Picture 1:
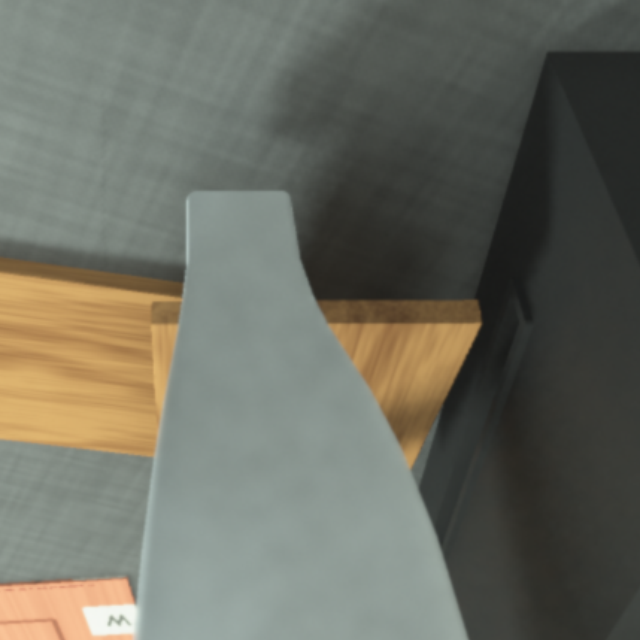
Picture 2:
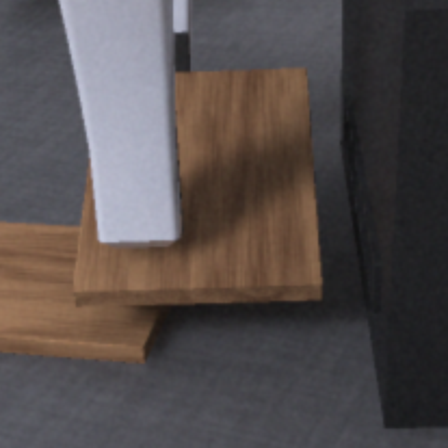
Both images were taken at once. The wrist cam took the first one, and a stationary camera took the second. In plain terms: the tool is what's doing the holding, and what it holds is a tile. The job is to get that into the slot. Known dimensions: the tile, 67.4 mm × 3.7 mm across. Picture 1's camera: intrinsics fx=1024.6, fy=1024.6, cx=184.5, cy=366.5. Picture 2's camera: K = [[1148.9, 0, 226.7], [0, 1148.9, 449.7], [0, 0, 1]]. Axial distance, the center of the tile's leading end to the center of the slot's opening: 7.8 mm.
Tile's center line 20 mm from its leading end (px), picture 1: [306, 421]
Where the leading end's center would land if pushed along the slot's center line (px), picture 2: [353, 172]
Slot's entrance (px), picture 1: [466, 453]

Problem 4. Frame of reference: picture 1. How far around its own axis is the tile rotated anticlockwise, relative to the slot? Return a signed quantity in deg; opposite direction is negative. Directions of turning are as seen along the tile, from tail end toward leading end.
-13
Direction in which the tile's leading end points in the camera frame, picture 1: [1.00, 0.00, 0.00]

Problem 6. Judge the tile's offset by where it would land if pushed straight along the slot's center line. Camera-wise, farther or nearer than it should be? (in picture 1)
Nearer

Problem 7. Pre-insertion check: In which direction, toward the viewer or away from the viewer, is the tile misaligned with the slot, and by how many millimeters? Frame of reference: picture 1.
Toward the viewer, 6.6 mm
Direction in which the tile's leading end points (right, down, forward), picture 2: [1.00, -0.02, -0.04]
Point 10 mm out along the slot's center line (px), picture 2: [304, 192]
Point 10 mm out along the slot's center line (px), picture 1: [407, 453]

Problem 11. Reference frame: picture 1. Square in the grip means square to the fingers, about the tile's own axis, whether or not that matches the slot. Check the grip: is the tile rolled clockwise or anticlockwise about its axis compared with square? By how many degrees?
21° clockwise
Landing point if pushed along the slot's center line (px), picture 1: [476, 421]

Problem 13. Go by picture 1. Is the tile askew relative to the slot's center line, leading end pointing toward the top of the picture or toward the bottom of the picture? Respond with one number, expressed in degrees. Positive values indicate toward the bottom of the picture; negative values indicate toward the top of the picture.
0
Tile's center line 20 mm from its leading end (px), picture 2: [212, 177]
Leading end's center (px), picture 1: [428, 421]
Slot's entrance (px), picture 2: [357, 190]
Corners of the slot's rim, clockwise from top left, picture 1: [510, 294], [519, 322], [432, 573], [427, 547]
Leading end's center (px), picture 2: [313, 173]

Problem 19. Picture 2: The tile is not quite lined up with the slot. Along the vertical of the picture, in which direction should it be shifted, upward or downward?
Downward

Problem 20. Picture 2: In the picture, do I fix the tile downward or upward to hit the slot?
Fix it downward in the picture.
